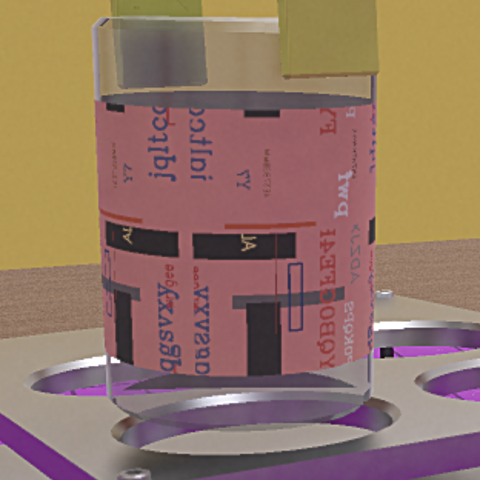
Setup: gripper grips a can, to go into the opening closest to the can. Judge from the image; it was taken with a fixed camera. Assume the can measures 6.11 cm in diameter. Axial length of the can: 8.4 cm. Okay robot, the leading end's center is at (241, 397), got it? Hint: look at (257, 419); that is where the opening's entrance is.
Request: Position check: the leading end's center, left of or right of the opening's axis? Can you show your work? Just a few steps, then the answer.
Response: Leading end at (241, 397), opening at (257, 419)
Gap along the axis ≈ 5.6 mm
Pushed straight in, it lands at (242, 420)
Its miss has a component of 14.3 px left
Scale that way ≈ 4.32 px/mm
Offset = 14.3 / 4.32 = 3.3 mm
Answer: left

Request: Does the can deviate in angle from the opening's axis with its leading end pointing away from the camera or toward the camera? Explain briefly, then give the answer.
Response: If it were straight, the can would be seen about 79° from end-on
It's seen about 75° from end-on
Its rear end leans 79 - 75 = 4° toward the camera, so its leading end points away from the camera
Answer: away

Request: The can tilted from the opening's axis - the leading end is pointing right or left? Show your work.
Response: Leading end at (241, 397)
50 mm back along its center line: (237, 178)
If it were straight, that would be at (225, 178)
The difference has a component of 12.7 px right
At about 4.51 px/mm, that's 12.7 / 4.51 = 2.8 mm
Its rear end leans asin(2.8 / 50) = 3° that way, so its leading end points left
Answer: left
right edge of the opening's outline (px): (391, 410)
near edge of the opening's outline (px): (259, 450)
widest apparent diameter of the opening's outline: 273 px
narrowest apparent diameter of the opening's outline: 57 px
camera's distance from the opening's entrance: 34.9 cm
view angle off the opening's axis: 78°
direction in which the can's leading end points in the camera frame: [-0.02, 0.96, 0.30]
